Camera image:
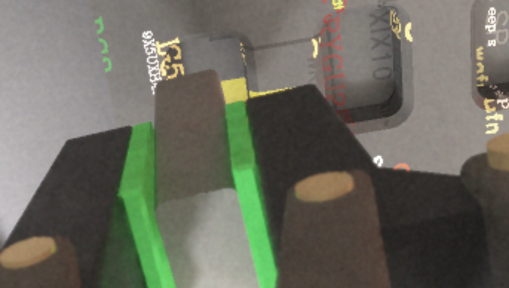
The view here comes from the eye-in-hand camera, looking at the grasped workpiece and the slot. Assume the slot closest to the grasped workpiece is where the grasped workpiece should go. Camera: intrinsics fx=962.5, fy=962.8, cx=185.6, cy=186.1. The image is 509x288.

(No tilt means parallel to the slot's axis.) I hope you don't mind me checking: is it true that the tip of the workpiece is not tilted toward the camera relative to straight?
Yes
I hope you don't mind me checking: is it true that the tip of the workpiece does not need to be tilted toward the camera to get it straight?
No
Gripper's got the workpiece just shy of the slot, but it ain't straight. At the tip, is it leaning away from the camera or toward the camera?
Away
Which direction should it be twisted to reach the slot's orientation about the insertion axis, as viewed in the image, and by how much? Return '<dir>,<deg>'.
clockwise,5
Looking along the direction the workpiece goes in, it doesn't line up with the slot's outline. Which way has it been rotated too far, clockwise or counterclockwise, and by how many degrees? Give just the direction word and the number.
counterclockwise 5
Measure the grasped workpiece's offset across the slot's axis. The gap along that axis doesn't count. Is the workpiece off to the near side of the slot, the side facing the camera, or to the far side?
near
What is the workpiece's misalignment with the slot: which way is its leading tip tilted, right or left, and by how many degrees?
Right, 2 degrees
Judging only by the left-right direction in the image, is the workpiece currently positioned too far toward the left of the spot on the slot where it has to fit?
Yes
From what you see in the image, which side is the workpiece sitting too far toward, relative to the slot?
The left
